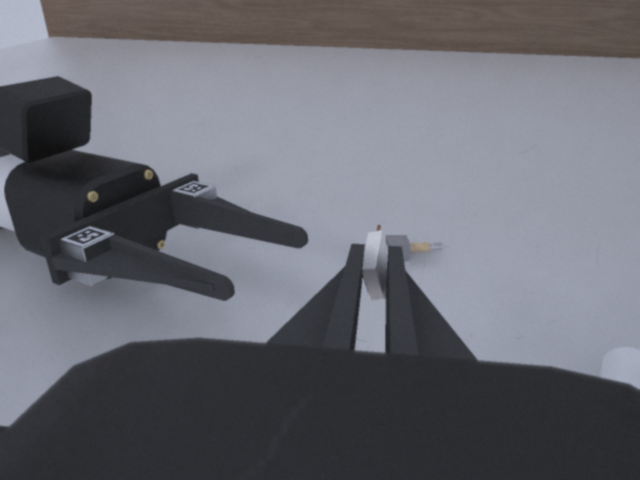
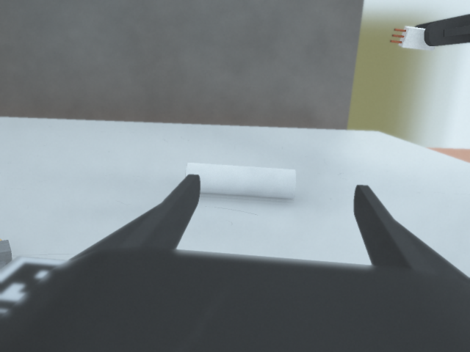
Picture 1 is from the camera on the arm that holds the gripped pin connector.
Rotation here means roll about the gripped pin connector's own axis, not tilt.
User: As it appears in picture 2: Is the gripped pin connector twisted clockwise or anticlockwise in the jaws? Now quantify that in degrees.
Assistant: Clockwise, 18 degrees
